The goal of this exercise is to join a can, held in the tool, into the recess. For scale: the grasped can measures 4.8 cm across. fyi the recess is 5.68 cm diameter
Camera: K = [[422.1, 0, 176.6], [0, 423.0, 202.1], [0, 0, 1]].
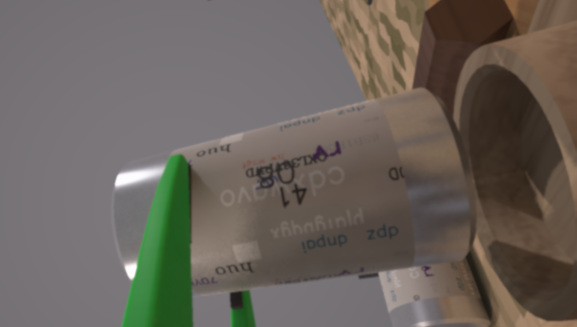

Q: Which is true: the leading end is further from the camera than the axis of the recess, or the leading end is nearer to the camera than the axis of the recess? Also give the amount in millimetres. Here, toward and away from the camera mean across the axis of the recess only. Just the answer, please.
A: further, 2 mm
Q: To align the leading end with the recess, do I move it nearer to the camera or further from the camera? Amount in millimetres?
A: nearer, 2 mm
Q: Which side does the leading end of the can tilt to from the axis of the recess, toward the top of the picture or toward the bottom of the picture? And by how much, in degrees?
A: 0°
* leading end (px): [443, 172]
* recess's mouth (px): [503, 182]
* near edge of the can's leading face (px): [469, 165]
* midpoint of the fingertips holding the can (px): [211, 209]
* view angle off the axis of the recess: 71°
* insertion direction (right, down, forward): [0.93, -0.20, -0.32]
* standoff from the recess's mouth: 12 mm
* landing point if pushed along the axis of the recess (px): [496, 162]
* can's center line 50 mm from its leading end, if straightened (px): [262, 208]
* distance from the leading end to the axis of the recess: 6 mm
